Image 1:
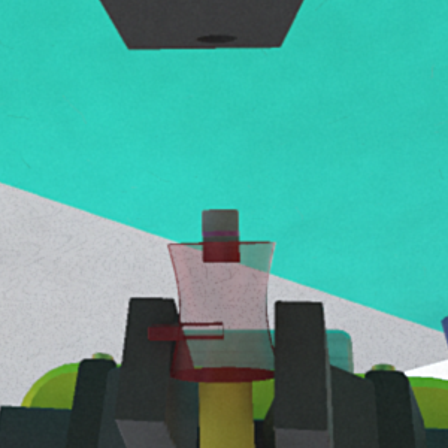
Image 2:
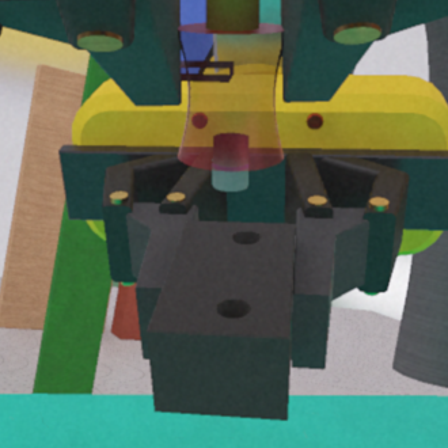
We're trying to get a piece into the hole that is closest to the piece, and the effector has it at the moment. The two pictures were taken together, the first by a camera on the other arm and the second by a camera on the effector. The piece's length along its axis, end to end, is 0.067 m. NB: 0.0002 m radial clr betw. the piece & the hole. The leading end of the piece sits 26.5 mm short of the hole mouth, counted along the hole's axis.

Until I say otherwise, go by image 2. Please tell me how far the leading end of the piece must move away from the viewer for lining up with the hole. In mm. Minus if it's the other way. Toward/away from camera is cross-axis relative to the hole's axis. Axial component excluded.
3.1
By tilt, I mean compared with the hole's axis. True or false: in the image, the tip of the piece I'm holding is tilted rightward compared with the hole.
False
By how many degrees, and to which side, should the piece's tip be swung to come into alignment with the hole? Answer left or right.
2.1 degrees, right
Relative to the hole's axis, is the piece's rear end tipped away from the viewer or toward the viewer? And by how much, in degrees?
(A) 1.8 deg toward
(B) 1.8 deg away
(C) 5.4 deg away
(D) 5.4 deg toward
C
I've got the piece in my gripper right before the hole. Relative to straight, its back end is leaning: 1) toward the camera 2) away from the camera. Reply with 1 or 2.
2
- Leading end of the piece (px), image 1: x=219, y=210
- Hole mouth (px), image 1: x=216, y=39
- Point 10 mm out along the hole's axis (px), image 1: x=217, y=103
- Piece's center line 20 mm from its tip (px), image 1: x=223, y=340
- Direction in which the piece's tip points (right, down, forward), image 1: [-0.02, -0.99, 0.16]
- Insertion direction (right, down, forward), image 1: [0.00, -1.00, 0.06]
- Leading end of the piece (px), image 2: x=230, y=185
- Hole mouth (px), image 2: x=233, y=308
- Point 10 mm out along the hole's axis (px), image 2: x=232, y=262
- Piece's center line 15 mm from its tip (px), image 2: x=231, y=94
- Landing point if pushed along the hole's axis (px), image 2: x=233, y=318
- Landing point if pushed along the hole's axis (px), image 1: x=219, y=43
